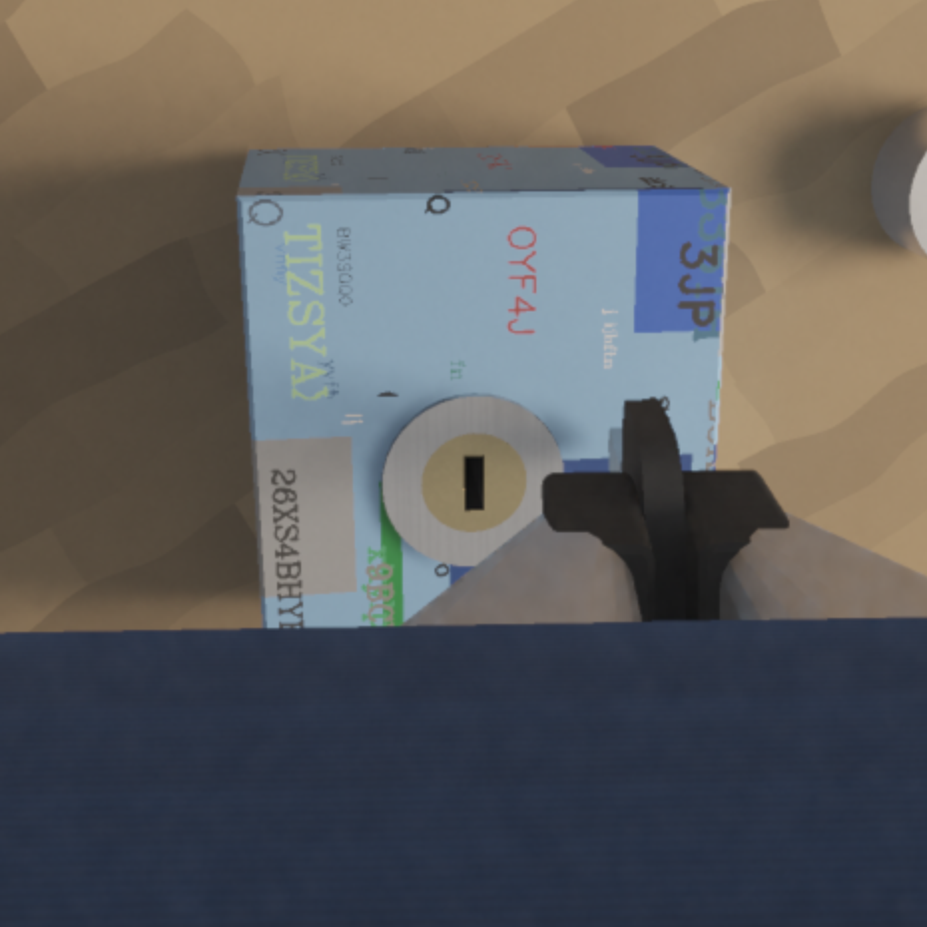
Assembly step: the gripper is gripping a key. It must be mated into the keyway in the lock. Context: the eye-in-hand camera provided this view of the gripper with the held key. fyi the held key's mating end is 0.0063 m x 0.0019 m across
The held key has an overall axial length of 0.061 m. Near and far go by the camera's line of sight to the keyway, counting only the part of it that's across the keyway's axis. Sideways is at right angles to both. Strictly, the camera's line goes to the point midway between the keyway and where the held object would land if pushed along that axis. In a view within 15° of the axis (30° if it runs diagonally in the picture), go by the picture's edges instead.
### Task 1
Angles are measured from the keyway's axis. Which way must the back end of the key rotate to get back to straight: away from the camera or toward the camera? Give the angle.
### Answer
Away from the camera, 10.2°
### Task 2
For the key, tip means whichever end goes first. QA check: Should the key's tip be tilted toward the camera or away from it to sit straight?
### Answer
The tip should be tilted 10.2° toward the camera.
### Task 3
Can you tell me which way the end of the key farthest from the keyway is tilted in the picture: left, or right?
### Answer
Left
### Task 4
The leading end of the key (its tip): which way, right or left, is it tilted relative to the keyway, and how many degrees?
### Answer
Right, 5.6°
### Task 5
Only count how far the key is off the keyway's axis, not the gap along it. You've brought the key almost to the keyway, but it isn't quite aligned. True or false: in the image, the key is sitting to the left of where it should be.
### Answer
False
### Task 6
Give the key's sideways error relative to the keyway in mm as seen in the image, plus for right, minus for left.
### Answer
+16.7 mm
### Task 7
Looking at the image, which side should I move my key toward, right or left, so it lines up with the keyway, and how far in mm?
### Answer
Left, 16.7 mm
